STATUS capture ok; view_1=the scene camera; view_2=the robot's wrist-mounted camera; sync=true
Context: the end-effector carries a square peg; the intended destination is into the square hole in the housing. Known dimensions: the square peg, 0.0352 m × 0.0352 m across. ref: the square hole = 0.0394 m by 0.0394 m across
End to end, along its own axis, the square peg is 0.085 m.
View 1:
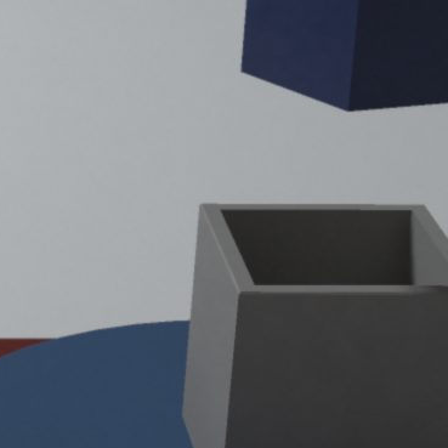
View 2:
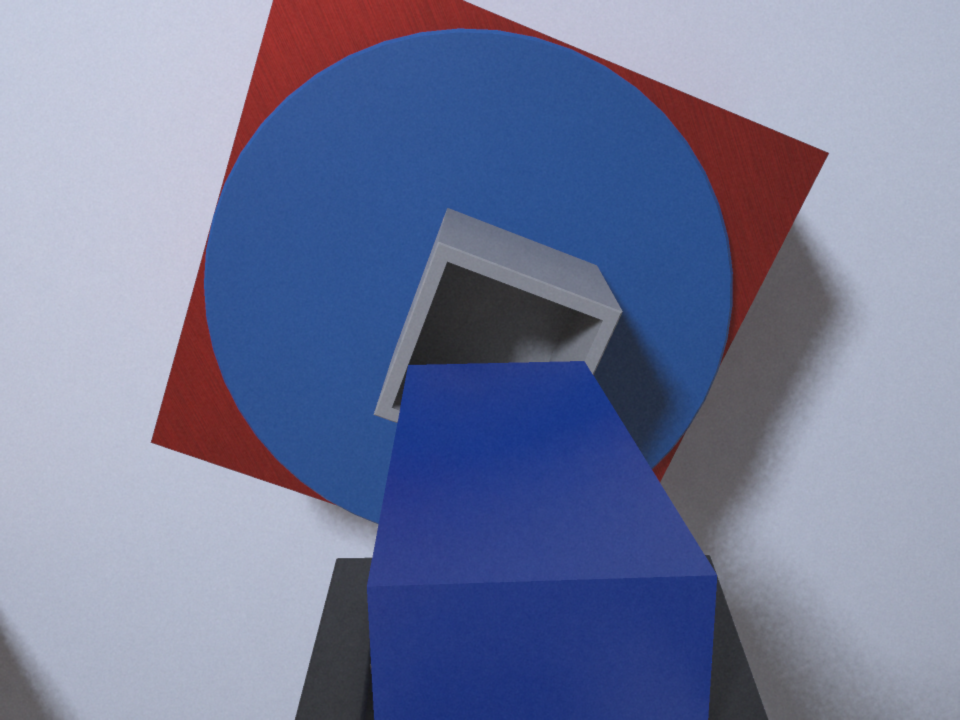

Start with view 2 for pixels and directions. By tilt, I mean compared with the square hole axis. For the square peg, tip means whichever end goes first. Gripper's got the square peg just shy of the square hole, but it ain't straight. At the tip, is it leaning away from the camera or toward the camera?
Away
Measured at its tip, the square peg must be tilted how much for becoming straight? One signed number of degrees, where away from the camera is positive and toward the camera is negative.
-5°
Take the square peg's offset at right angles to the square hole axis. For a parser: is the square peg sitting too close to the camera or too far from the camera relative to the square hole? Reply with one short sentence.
It is too far from the camera.
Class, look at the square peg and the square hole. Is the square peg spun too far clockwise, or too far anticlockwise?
anticlockwise
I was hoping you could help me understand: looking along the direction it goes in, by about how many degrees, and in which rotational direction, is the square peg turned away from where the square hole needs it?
22° counterclockwise
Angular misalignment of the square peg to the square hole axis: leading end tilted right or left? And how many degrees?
left, 3 degrees
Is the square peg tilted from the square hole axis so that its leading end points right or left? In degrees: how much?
left, 3 degrees
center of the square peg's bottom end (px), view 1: [371, 84]
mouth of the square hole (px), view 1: [336, 245]
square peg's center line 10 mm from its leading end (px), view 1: [377, 31]
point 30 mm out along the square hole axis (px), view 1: [352, 99]
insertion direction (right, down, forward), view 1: [-0.01, 0.91, 0.43]
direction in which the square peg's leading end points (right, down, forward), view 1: [-0.02, 0.94, 0.34]
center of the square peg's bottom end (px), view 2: [497, 446]
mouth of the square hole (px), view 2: [495, 364]
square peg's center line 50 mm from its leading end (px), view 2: [516, 566]
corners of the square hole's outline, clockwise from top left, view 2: [447, 261], [603, 320], [539, 460], [391, 407]
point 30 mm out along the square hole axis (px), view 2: [496, 414]
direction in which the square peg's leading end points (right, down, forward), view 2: [-0.04, -0.25, 0.97]
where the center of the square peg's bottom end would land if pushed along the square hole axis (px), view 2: [495, 385]
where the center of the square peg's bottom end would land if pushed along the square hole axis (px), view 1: [352, 255]
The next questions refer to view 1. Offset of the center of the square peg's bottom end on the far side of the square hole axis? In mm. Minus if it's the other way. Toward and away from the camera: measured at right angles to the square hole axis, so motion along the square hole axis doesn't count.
-4
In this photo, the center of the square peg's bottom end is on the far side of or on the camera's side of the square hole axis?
camera's side
